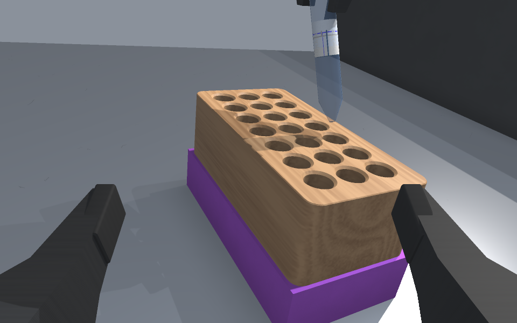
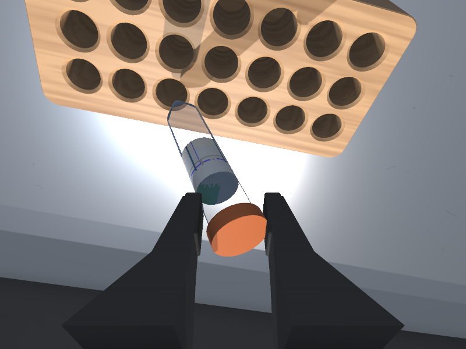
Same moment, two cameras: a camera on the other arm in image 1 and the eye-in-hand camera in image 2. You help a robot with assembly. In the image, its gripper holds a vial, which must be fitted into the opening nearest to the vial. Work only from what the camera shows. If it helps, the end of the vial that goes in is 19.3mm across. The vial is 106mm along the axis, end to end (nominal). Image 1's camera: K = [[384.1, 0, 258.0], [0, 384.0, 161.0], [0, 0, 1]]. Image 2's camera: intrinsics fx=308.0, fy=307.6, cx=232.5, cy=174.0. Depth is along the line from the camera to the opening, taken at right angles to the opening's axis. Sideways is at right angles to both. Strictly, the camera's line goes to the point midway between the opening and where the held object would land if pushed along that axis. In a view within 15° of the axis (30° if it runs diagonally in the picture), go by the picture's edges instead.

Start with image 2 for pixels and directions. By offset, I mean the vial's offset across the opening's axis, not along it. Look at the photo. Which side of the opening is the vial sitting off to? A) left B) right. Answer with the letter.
B
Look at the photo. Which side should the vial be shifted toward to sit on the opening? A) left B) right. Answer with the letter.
A
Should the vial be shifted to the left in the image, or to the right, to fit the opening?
It should be shifted to the left.
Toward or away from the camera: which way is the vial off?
Toward the camera
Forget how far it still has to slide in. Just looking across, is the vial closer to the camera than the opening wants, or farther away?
closer
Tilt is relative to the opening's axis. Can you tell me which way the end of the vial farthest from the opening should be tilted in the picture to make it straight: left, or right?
Left
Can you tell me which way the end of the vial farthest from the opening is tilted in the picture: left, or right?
Right
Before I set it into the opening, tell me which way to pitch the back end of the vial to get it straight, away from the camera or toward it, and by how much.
Away from the camera by 8.2°
